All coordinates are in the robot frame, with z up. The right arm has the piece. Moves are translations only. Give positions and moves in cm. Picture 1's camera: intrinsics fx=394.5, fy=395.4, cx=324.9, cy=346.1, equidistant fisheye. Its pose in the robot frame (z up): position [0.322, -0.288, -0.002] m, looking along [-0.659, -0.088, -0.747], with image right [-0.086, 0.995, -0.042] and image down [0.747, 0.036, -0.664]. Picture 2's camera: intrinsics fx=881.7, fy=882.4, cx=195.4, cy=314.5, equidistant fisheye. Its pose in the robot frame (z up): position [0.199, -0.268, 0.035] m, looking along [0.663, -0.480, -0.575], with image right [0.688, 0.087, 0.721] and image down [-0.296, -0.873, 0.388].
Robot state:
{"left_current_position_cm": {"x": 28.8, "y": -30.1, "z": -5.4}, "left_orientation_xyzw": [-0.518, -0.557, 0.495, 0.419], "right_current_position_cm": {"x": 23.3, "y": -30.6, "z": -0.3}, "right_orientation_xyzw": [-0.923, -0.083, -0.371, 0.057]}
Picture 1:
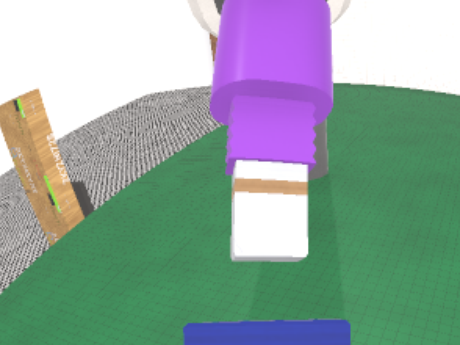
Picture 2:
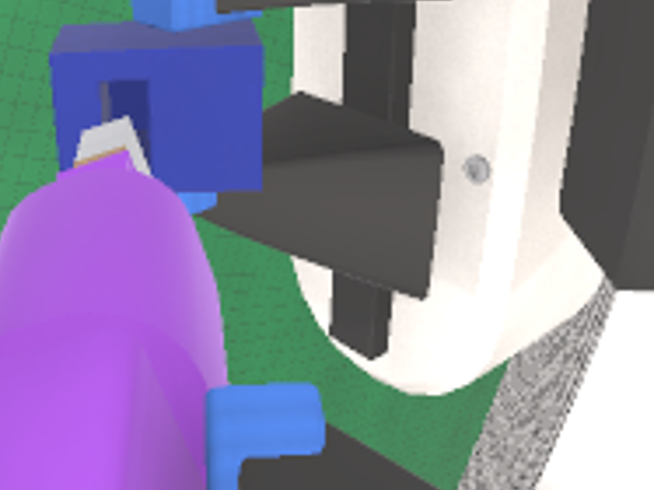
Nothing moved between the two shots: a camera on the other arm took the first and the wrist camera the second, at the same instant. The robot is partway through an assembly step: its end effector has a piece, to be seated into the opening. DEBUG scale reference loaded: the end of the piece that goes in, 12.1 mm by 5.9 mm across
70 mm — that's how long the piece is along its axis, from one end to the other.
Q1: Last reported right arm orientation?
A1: [-0.923, -0.083, -0.371, 0.057]
